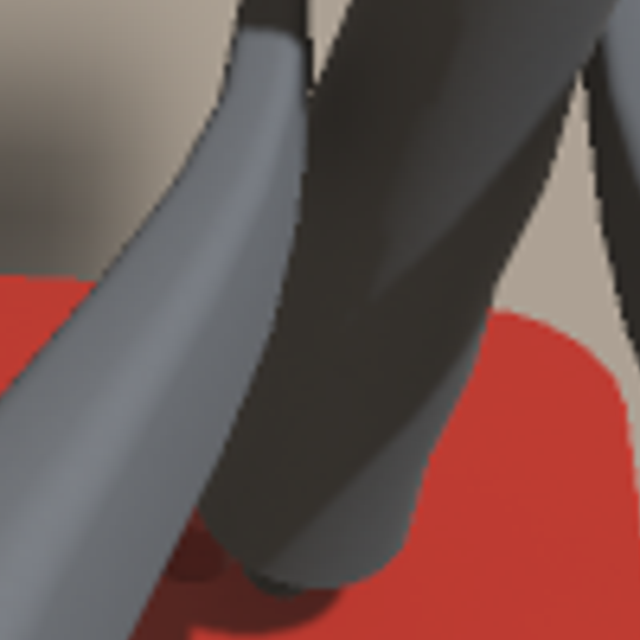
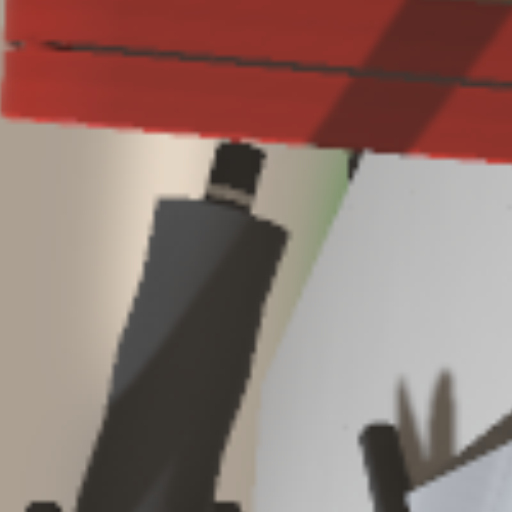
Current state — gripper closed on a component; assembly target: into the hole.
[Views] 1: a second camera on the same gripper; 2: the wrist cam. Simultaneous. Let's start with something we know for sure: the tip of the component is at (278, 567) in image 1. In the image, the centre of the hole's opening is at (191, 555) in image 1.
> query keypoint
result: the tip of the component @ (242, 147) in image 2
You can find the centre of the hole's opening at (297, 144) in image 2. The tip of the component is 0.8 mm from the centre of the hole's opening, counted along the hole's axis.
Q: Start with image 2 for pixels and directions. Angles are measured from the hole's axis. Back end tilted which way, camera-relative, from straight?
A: Toward the camera.

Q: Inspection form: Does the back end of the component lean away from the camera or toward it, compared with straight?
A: The back end leans 12° toward the camera.

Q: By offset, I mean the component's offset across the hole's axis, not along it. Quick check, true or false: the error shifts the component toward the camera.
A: True
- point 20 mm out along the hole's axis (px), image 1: (202, 319)
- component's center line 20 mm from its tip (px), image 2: (193, 326)
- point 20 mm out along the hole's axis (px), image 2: (276, 325)
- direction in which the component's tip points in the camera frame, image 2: [0.26, -0.96, -0.10]
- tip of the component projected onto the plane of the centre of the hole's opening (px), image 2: (243, 139)
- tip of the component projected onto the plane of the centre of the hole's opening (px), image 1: (277, 576)

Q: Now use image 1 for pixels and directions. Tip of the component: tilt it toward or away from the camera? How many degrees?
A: Toward, 11°

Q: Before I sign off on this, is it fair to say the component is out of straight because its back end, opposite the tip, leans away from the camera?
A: No

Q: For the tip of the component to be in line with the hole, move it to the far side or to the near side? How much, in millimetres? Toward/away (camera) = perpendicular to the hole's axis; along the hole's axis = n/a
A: 1.8 mm to the far side

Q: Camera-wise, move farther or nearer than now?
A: Farther
